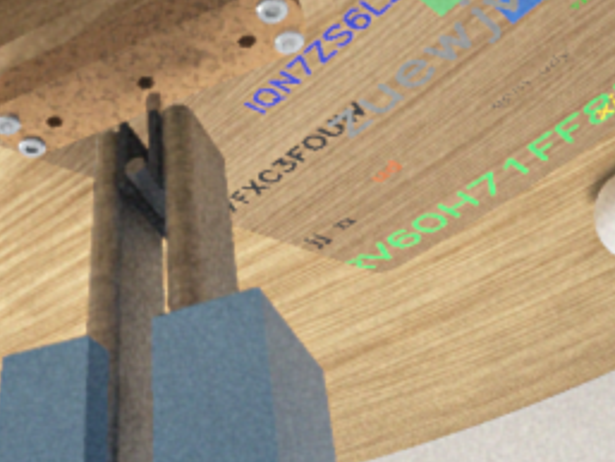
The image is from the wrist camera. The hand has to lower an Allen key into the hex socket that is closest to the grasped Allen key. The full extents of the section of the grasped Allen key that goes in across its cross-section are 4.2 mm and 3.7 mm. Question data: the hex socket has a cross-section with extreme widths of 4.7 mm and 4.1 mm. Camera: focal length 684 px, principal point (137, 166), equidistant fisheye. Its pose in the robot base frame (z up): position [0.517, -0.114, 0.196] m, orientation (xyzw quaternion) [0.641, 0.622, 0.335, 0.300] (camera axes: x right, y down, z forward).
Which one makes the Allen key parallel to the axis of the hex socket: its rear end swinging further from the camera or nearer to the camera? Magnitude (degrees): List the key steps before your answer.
If it were straight, the Allen key would be seen about 48° from end-on
It's seen about 38° from end-on
Its rear end leans 48 - 38 = 10° nearer to the camera, so its leading end points further from the camera
So: further, 10°
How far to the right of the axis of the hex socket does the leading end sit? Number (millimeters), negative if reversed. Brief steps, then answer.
Leading end at (154, 97), hex socket at (146, 83)
Gap along the axis ≈ 6.3 mm
Pushed straight in, it lands at (152, 77)
Its miss has a component of 7.4 px to the right
Scale that way ≈ 4.35 px/mm
Offset = 7.4 / 4.35 = 1.7 mm
So: 1.7
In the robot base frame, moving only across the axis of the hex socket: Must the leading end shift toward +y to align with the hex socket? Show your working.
Move to the right ≈ -1.7 mm, along [-0.08, 1.00, 0.00]
Move further from the camera ≈ 1.7 mm, along [1.00, 0.08, 0.00]
y: -1.7 × 1.0 + 1.7 × 0.08 = -1.6 mm
So: no
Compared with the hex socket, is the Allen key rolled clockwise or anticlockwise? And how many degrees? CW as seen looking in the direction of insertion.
Hard to tell from this view: somewhere between 6° clockwise and 39° anticlockwise. I'd look again from closer, or from another side.
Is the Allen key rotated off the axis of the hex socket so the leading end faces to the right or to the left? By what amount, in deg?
0°
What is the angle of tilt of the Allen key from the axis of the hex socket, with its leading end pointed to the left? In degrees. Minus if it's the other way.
0
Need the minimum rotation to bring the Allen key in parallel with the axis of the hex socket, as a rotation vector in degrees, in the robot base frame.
[-1, 10, 0]
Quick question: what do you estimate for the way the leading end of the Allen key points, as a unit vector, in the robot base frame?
[0.18, 0.02, -0.98]
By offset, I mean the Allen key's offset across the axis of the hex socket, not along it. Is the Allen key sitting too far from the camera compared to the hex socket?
No
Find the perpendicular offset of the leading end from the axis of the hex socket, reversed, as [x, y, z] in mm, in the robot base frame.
[1.8, -1.6, 0.0]
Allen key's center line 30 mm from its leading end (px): (164, 193)
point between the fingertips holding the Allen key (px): (161, 147)
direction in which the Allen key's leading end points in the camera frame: [-0.04, -0.68, 0.73]
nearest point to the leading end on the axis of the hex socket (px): (147, 103)
